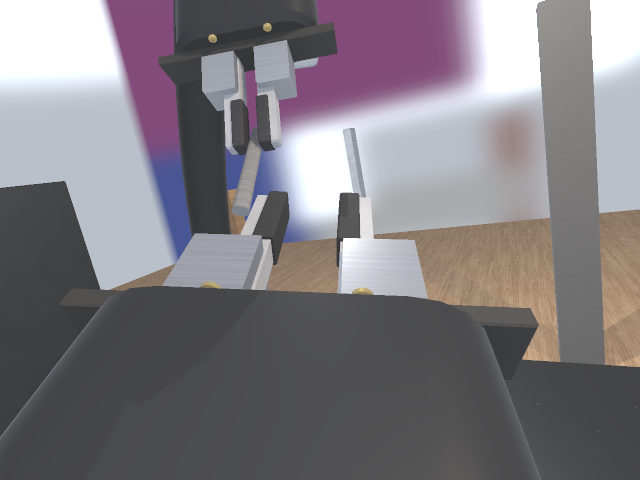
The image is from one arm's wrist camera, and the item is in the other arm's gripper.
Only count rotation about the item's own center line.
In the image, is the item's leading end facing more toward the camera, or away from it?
toward
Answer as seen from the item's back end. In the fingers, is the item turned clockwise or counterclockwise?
counterclockwise
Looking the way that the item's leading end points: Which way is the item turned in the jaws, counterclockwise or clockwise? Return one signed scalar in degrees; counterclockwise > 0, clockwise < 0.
19
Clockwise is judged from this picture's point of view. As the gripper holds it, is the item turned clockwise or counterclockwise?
clockwise
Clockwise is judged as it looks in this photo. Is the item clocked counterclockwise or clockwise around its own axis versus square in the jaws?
clockwise
